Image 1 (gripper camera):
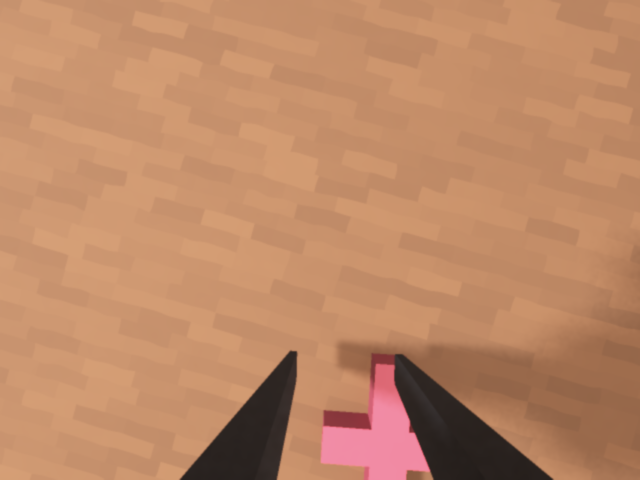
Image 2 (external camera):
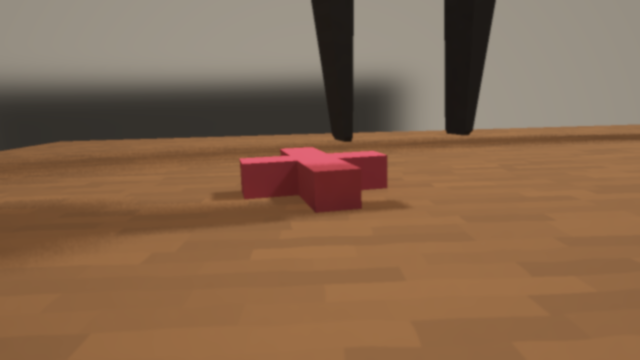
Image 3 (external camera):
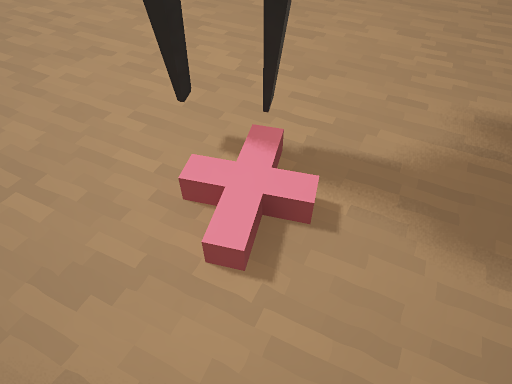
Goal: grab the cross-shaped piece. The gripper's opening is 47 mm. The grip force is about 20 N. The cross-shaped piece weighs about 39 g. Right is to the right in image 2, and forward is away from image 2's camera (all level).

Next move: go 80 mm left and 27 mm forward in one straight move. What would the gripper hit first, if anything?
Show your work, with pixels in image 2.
Path of the gripper's tip: [402, 137] to [216, 137]
Height above the table: 28 mm to 28 mm
Nothing is in the way.
Answer: Nothing
